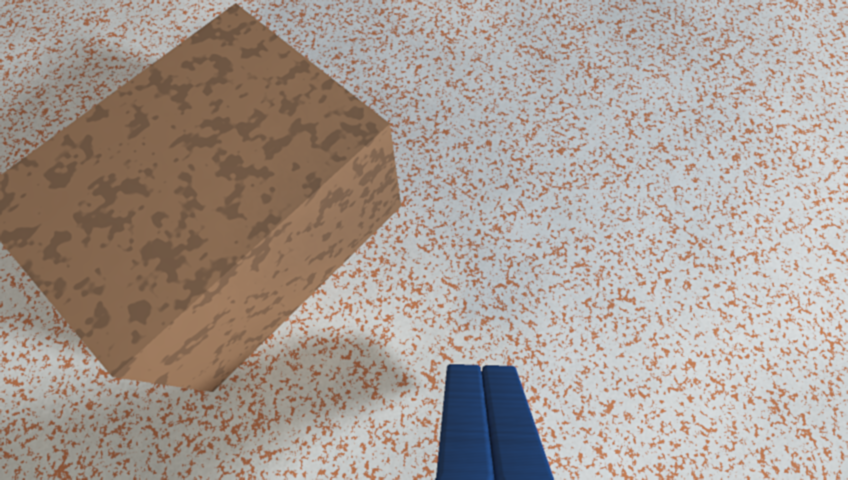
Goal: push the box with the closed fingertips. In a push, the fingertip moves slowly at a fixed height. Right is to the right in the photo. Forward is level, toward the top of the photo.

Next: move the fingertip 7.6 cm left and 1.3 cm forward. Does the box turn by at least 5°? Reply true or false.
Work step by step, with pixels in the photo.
The push goes from [480, 388] to [134, 325].
In the photo, it goes mostly left.
The center of mass is at [223, 203]. Projected to the push's height, it's at [227, 207].
The push's line passes below the center of mass.
Pushing left, below the center of mass, turns it clockwise.
Answer: true

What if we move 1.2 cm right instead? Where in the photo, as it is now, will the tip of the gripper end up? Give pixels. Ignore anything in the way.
[537, 388]

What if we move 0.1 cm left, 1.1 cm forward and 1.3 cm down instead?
[468, 345]

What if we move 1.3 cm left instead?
[418, 388]

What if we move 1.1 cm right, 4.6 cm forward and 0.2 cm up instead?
[520, 185]

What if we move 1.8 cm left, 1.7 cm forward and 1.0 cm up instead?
[392, 298]

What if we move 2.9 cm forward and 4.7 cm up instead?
[501, 146]
